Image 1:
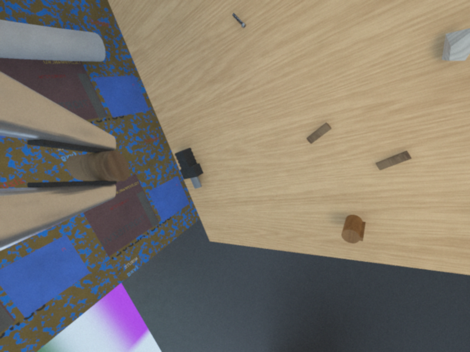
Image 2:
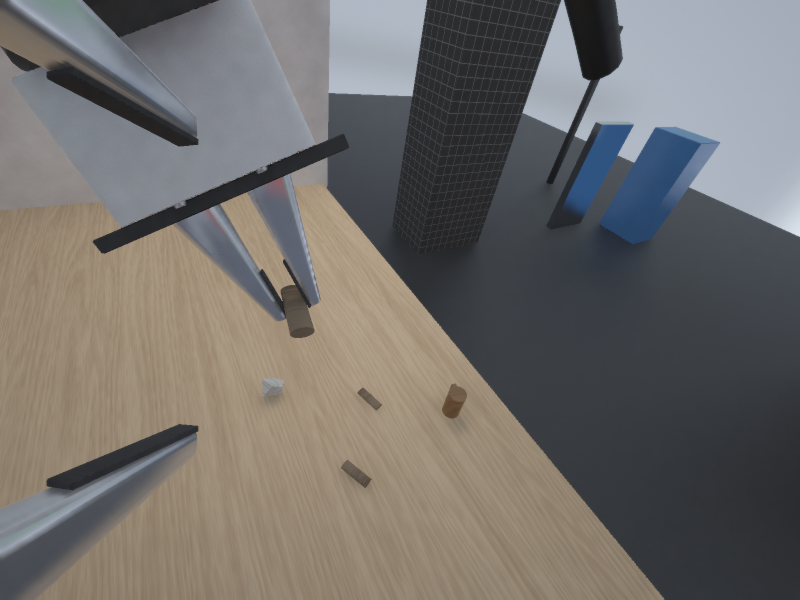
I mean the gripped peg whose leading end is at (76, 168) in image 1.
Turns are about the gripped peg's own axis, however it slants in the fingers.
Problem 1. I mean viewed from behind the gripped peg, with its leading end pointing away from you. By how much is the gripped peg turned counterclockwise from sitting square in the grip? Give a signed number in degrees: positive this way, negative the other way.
23.2
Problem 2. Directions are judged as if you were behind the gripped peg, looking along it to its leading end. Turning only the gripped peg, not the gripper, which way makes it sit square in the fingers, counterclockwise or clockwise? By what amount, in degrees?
clockwise, 23.2°
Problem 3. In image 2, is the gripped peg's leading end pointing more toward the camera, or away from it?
toward
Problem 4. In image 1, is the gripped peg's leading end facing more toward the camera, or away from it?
away
